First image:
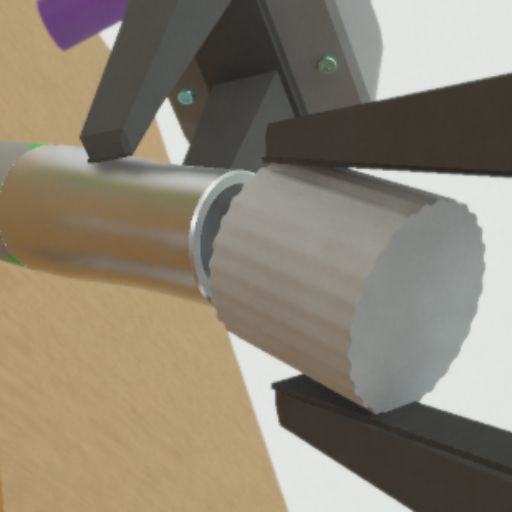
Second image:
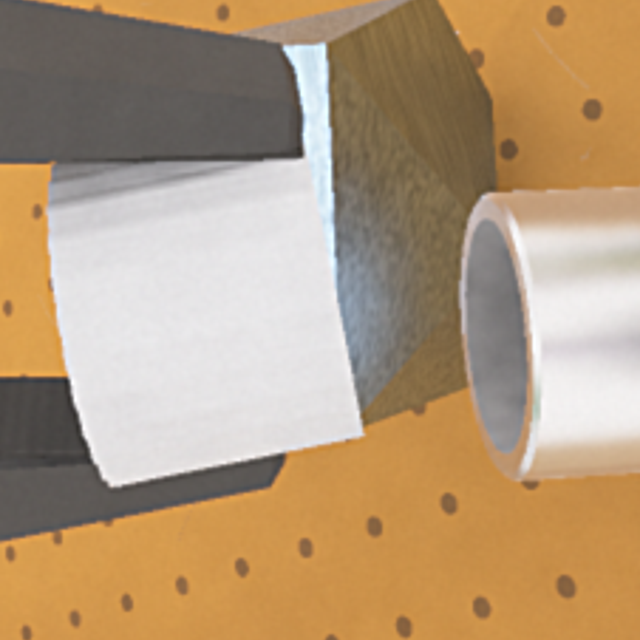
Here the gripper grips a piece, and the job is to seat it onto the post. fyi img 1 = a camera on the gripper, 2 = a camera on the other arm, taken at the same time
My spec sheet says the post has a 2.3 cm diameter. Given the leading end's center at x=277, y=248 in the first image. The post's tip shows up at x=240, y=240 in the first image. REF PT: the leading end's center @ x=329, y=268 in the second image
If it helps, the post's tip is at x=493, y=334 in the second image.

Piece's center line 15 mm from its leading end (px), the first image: x=376, y=289
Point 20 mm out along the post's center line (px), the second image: x=250, y=347
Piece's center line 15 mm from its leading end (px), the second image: x=156, y=303
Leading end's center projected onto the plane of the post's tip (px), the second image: x=474, y=261
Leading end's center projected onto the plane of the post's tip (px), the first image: x=208, y=236
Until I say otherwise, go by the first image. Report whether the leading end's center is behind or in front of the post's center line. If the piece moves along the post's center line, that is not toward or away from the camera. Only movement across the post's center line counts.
In front
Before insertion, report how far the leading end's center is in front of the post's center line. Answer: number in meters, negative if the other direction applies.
+0.0076
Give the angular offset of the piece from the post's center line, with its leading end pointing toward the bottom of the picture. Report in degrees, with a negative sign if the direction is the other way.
-11.4
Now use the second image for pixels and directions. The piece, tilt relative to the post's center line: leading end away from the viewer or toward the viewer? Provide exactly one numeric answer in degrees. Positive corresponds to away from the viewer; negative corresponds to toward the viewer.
-8.1
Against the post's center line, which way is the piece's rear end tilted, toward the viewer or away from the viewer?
Away
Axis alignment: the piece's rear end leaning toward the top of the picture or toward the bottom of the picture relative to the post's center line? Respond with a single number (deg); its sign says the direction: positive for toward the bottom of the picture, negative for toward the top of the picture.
+8.3
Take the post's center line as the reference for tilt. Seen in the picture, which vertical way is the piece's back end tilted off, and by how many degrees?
Down, 8.3°
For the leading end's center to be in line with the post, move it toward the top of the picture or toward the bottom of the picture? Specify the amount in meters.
0.0060 m down
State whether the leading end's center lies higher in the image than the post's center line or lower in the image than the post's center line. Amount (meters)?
0.0060 m higher
